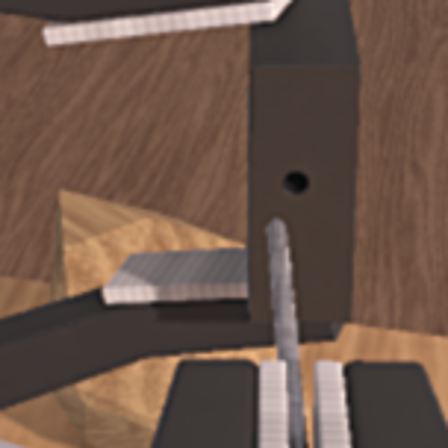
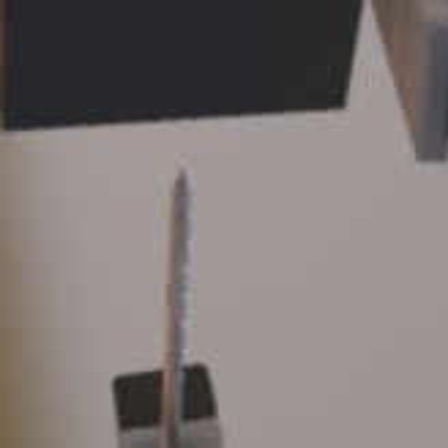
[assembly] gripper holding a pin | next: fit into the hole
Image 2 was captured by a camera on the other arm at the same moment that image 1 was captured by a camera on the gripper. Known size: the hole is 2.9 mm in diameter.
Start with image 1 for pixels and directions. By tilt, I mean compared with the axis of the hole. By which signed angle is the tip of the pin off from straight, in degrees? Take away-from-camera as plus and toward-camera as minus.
+2°
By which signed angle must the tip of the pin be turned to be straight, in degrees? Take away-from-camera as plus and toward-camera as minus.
-2°
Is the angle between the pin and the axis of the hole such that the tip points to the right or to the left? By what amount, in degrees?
left, 1°
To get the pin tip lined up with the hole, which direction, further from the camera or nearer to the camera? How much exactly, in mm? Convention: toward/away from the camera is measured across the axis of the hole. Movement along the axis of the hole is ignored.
0 mm
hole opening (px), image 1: (295, 183)
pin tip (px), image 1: (275, 218)
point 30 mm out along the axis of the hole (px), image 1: (303, 299)
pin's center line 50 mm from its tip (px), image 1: (295, 434)
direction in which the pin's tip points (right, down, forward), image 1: [0.09, -0.40, 0.91]
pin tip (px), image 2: (182, 170)
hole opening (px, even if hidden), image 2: (182, 79)
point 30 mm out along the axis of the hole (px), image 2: (163, 278)
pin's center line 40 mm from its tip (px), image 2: (171, 405)
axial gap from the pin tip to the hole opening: 10 mm
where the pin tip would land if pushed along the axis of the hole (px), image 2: (189, 98)
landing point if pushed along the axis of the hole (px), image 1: (274, 182)
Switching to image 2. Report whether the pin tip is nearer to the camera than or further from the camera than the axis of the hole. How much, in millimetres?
nearer, 2 mm
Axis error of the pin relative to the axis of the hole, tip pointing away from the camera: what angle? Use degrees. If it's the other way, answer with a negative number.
-2
